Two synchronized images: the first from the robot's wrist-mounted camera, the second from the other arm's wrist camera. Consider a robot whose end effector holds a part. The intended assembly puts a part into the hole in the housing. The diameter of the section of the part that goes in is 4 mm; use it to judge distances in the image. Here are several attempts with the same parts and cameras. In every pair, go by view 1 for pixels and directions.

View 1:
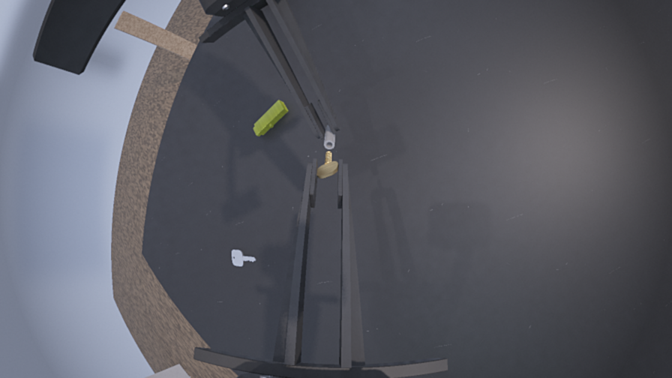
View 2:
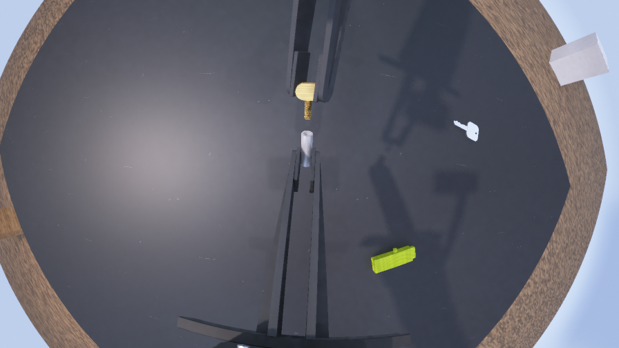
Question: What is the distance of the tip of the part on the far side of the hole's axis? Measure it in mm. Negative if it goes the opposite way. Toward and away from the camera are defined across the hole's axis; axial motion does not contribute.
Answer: 0.0
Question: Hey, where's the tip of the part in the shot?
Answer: (328, 153)
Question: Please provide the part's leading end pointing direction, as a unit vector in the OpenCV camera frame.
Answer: [0.02, -0.68, 0.74]

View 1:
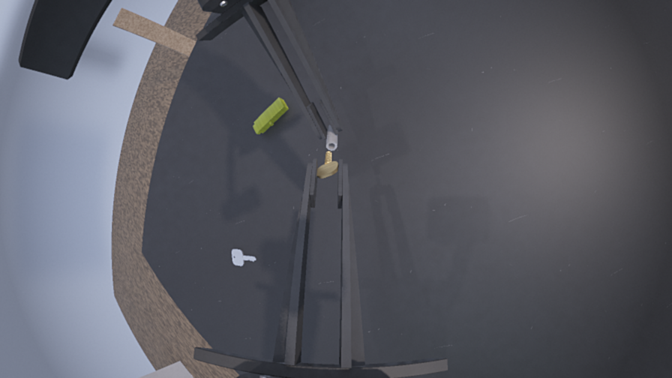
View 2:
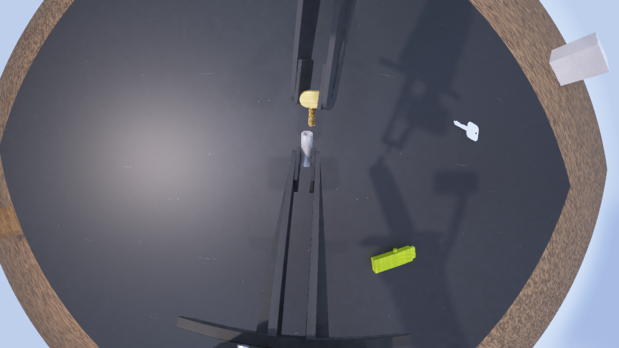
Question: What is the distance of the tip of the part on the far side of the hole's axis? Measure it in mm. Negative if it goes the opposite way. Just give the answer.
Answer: 2.2
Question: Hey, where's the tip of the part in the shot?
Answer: (328, 153)
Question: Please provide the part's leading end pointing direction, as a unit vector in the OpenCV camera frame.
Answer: [0.02, -0.68, 0.74]

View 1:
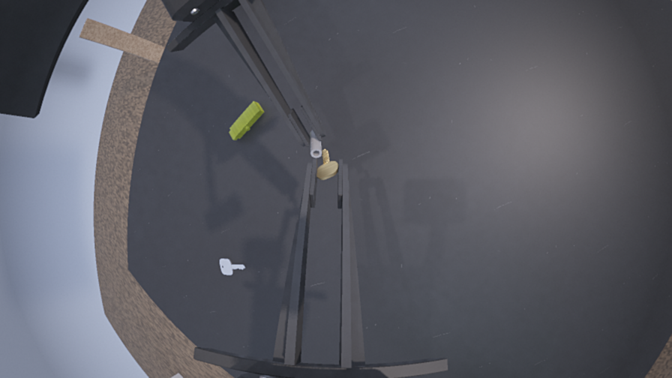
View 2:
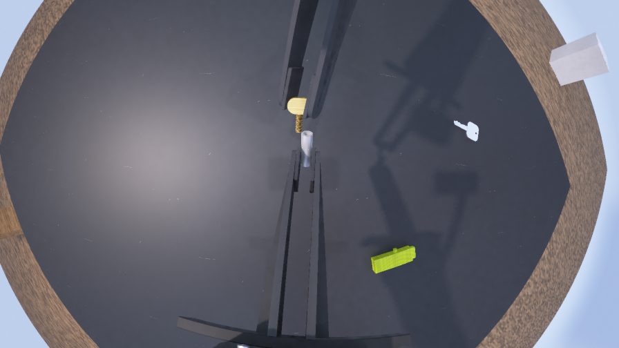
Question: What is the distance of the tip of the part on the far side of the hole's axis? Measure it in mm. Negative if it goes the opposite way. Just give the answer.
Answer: -0.9
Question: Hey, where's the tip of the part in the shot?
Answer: (324, 151)
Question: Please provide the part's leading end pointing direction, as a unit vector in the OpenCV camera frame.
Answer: [-0.13, -0.76, 0.63]

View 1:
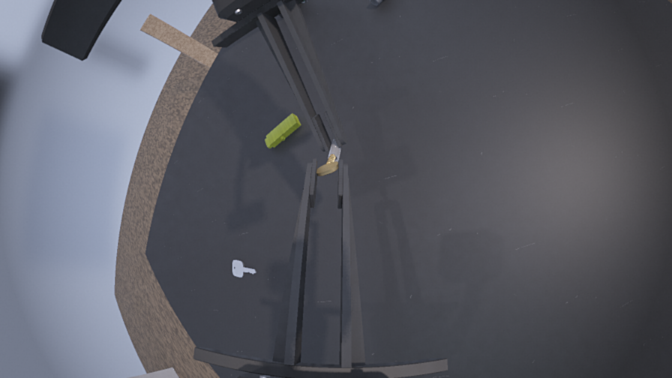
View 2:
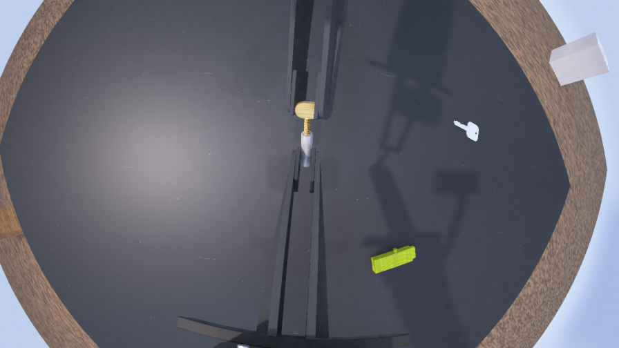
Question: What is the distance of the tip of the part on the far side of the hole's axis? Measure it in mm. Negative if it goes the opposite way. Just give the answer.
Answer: -1.3
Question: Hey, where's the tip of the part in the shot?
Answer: (332, 156)
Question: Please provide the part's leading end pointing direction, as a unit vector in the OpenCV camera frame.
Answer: [0.16, -0.53, 0.83]

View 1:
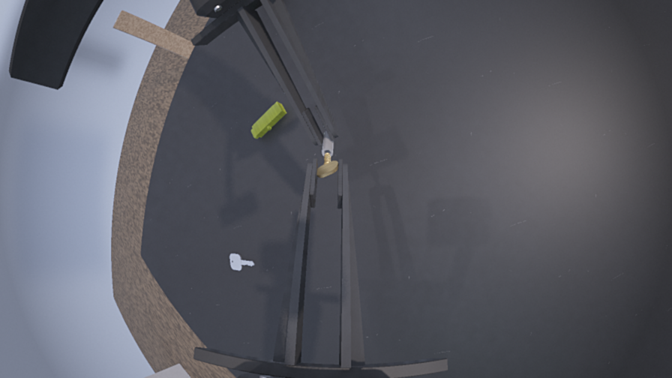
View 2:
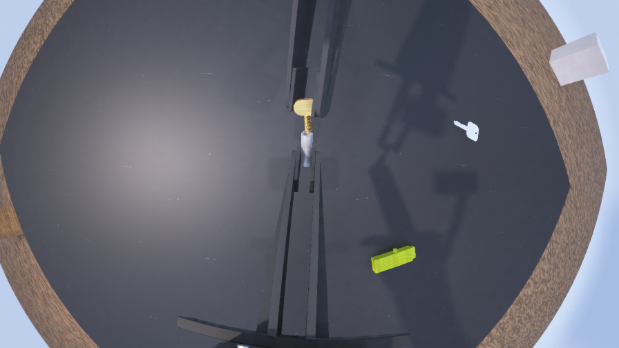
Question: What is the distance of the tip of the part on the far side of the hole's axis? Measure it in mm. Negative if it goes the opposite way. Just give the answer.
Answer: 1.3
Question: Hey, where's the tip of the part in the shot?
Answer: (327, 155)
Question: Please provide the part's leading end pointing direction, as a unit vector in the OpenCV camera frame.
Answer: [-0.04, -0.60, 0.80]

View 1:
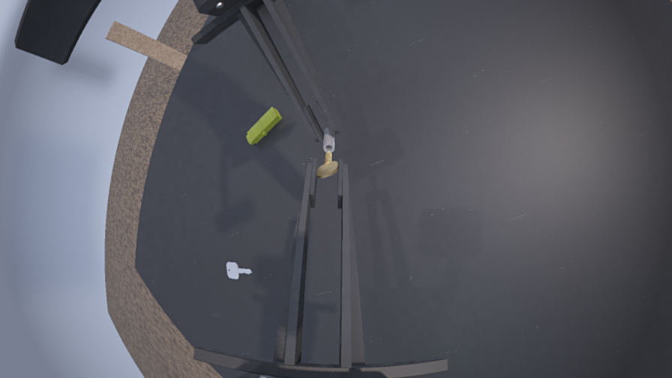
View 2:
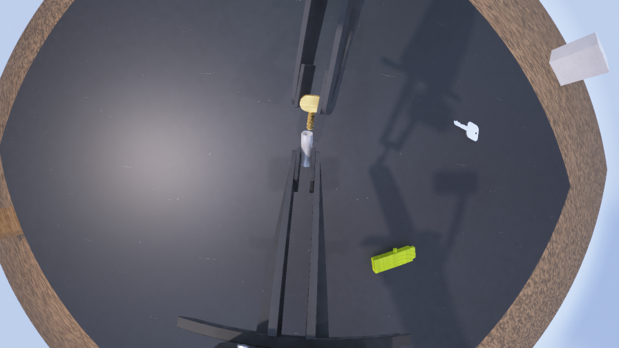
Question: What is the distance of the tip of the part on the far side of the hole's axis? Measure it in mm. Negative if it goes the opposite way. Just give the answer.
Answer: 2.8
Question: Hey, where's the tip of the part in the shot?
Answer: (328, 153)
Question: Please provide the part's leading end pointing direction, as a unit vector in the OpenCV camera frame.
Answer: [0.02, -0.68, 0.74]
